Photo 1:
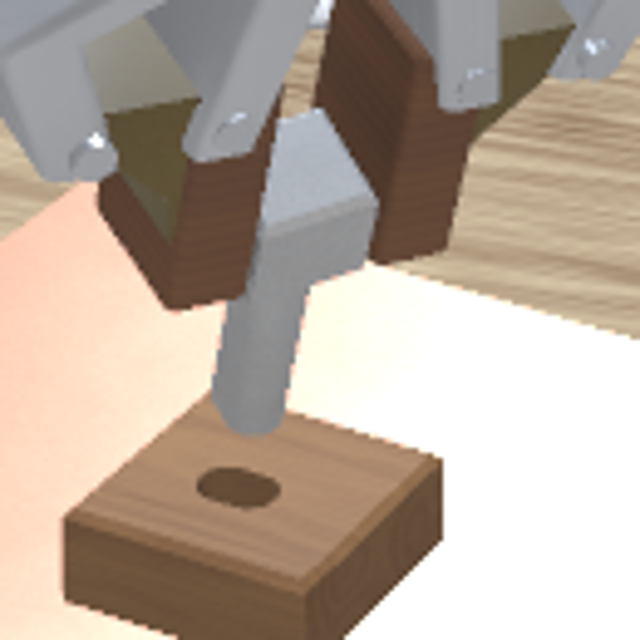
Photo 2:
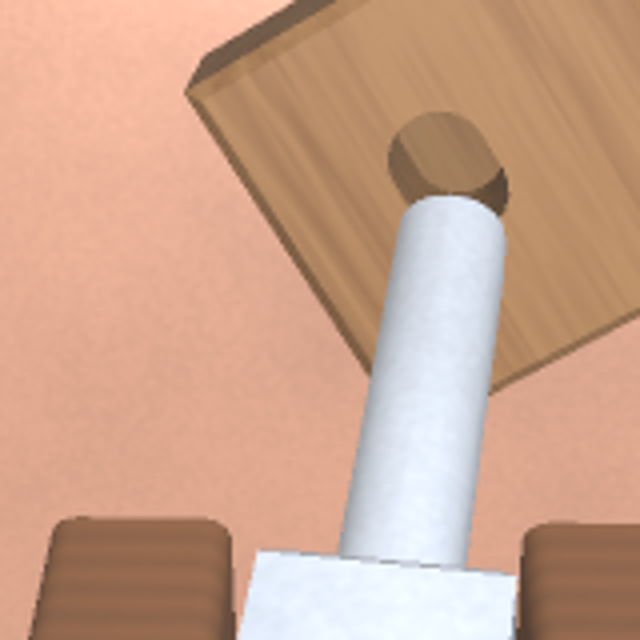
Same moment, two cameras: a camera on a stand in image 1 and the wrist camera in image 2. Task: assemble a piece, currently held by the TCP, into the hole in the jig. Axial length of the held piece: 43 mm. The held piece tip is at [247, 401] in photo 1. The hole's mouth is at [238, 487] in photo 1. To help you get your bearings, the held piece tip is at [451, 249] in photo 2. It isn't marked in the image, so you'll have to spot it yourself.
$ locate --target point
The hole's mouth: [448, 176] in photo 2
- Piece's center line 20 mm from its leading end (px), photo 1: [267, 297]
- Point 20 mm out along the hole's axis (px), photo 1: [239, 335]
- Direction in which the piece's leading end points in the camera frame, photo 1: [-0.25, 0.63, 0.73]
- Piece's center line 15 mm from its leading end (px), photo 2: [424, 422]
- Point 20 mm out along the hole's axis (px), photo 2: [444, 272]
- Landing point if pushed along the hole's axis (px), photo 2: [453, 193]
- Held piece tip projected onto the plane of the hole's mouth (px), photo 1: [246, 492]

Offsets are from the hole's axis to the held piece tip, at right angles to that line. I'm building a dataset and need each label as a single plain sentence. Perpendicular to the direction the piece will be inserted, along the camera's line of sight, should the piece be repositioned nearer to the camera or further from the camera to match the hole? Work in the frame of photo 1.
It should be repositioned further from the camera.

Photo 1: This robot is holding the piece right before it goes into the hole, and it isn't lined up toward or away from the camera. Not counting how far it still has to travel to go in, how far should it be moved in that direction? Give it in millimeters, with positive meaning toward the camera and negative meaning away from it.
-1.0 mm

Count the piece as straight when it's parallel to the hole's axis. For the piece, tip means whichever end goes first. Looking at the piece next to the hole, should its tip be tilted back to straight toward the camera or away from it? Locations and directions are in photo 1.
Its tip should be tilted back toward the camera.

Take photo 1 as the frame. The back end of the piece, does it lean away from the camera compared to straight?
No

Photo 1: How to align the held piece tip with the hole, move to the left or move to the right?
Left

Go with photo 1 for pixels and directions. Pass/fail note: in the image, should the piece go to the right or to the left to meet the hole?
To the left

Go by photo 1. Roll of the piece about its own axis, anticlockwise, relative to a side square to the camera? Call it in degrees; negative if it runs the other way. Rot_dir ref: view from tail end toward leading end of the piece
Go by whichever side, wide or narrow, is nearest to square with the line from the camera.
+35

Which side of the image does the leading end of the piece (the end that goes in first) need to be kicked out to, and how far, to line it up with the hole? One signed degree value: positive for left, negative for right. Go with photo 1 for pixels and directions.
-6°

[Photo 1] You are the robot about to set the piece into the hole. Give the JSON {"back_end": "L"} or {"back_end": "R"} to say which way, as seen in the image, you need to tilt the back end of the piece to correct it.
{"back_end": "L"}

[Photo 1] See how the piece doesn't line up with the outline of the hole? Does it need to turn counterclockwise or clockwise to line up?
counterclockwise

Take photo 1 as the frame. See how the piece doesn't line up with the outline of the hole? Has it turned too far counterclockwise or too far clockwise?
clockwise

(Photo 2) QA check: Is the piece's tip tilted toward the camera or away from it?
The tip is tilted 24° toward the camera.

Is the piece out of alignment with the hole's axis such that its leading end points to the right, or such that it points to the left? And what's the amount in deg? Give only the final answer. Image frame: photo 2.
5° right

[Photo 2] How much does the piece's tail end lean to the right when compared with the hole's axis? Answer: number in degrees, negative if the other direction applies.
-5
